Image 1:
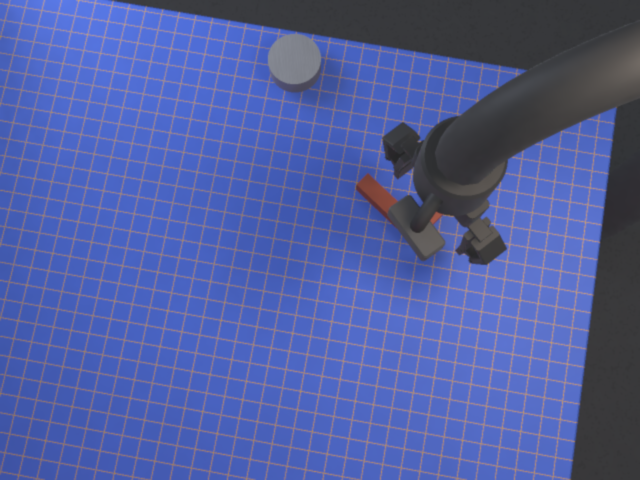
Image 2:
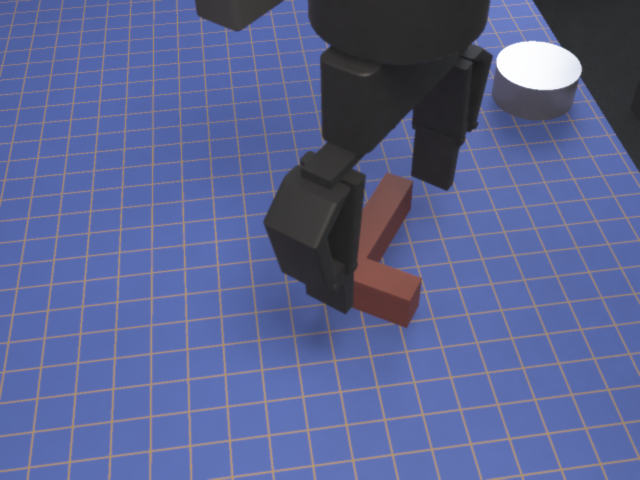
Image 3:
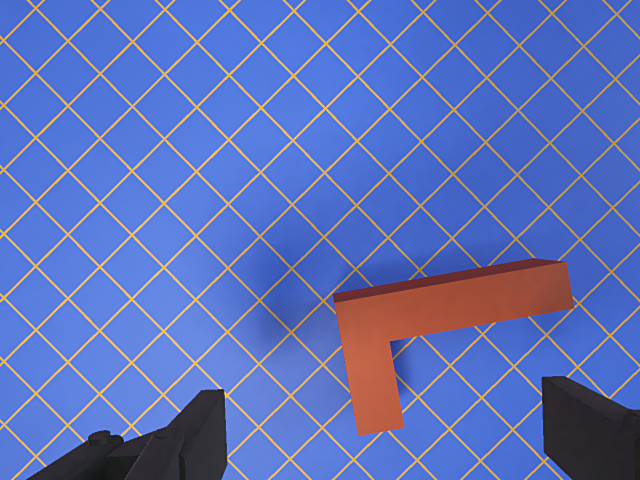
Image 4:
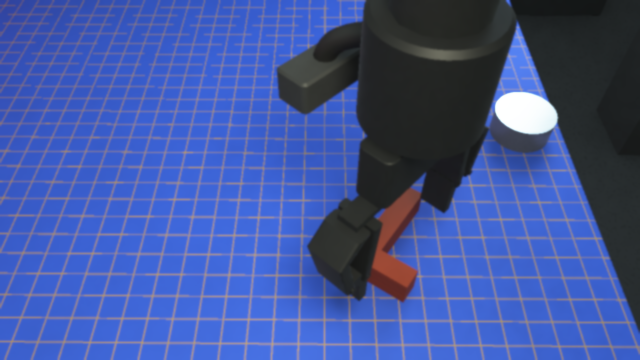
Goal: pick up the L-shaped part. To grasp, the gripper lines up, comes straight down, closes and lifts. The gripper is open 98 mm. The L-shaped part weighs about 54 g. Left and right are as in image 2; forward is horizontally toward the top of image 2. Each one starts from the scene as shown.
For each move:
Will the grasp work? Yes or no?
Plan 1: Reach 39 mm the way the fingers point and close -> Yes
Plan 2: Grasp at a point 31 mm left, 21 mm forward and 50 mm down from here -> No
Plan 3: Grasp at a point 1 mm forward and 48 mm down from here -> Yes
